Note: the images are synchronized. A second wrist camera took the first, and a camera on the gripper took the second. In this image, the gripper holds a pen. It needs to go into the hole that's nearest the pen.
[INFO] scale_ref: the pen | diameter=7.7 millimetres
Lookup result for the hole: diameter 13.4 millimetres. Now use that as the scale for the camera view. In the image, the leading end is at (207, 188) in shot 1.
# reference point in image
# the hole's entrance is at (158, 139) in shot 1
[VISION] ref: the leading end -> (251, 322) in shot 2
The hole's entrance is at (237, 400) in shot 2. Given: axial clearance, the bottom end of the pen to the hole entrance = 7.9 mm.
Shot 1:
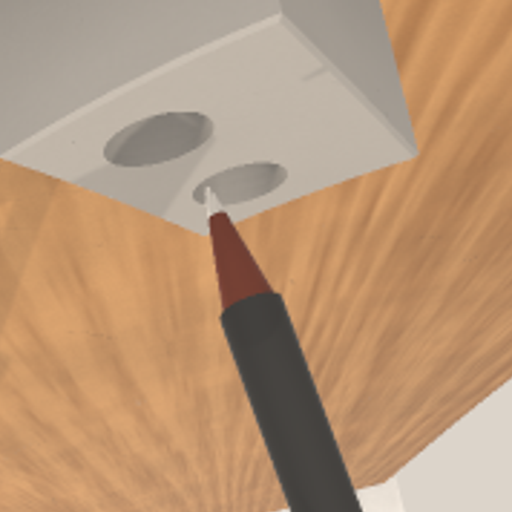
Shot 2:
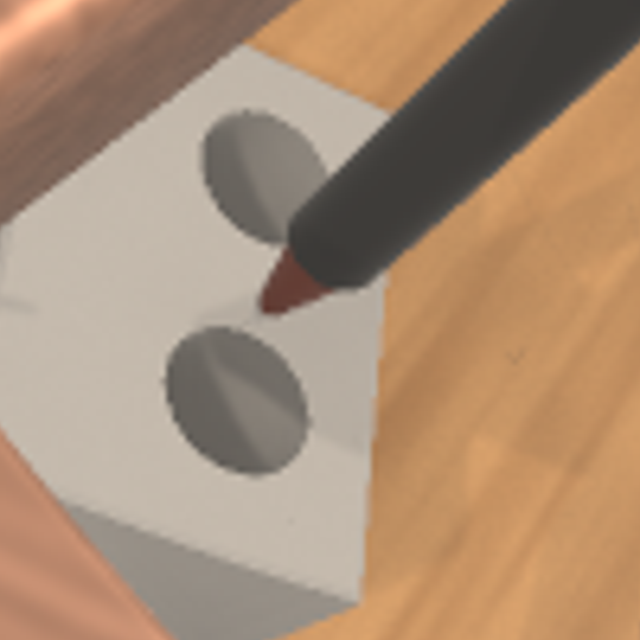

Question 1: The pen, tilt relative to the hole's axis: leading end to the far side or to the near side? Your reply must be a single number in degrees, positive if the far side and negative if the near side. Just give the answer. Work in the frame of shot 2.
6
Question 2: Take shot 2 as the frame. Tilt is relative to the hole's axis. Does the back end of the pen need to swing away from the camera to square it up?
Yes
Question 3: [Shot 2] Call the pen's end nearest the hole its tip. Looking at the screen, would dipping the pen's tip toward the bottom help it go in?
No
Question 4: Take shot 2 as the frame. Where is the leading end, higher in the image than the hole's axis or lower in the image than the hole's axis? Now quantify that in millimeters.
Higher, 4.8 mm
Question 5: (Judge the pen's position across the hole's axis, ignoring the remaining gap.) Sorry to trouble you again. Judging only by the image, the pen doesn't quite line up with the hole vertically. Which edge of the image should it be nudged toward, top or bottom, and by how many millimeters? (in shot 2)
Bottom, 4.8 mm
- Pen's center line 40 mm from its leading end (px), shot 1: (309, 465)
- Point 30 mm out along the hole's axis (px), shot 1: (204, 349)
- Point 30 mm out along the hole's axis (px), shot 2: (421, 288)
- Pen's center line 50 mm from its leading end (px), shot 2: (518, 72)
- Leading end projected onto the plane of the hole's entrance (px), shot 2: (208, 349)
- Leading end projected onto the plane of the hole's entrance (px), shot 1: (196, 137)
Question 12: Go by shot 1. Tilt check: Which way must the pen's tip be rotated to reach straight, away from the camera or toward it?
The tip must be rotated 5° toward the camera.
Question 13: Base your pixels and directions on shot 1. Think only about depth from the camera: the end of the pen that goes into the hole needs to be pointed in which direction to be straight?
Toward the camera
